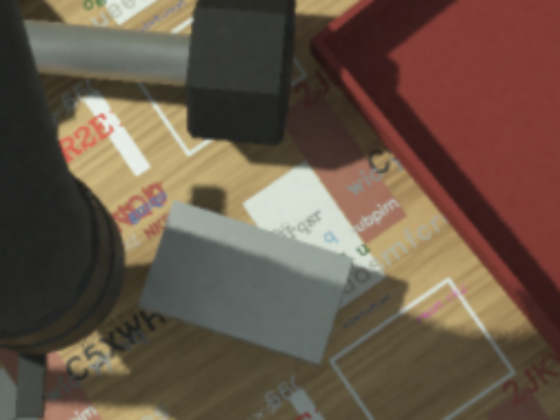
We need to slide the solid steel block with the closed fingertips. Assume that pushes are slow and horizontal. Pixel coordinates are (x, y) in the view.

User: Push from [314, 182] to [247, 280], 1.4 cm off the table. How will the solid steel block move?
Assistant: It slides along with almost no turn.
